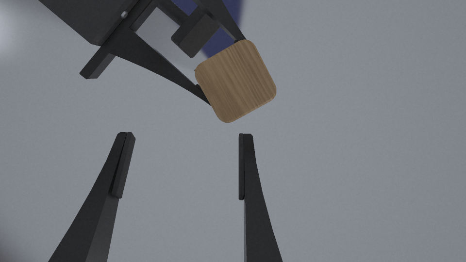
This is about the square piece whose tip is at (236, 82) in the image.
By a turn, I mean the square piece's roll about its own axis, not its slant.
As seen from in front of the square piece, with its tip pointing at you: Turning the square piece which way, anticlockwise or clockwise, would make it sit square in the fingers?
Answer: anticlockwise
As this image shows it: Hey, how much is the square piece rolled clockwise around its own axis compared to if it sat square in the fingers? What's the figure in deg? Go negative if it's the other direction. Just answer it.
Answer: +19
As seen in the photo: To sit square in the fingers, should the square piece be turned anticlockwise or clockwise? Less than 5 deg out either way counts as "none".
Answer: anticlockwise
